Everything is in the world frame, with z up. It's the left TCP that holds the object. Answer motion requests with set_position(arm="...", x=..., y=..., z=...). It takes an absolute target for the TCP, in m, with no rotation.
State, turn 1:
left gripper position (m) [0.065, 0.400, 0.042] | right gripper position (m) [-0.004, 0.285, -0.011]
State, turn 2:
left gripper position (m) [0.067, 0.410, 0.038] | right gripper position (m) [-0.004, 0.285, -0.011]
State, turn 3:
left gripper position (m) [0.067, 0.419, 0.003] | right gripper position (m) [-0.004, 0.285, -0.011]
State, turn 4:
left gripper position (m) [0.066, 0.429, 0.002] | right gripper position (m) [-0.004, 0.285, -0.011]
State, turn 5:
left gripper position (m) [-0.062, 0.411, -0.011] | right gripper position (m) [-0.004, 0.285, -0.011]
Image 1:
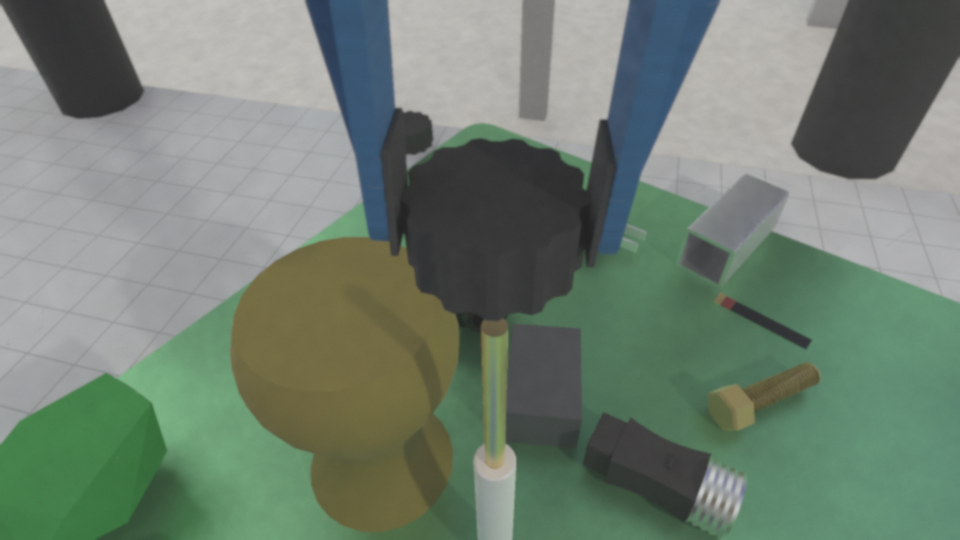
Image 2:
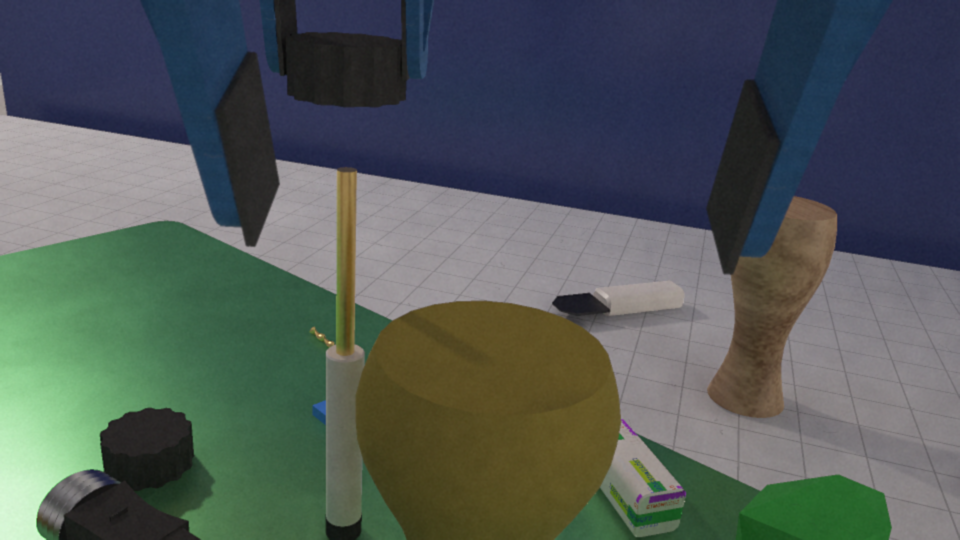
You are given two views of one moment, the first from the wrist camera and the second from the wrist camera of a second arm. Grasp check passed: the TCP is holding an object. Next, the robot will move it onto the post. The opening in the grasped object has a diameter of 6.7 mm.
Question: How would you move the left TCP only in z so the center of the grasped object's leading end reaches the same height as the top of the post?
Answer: set_position(arm="left", x=-0.062, y=0.411, z=-0.034)
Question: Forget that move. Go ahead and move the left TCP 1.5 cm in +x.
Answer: set_position(arm="left", x=-0.047, y=0.411, z=-0.011)
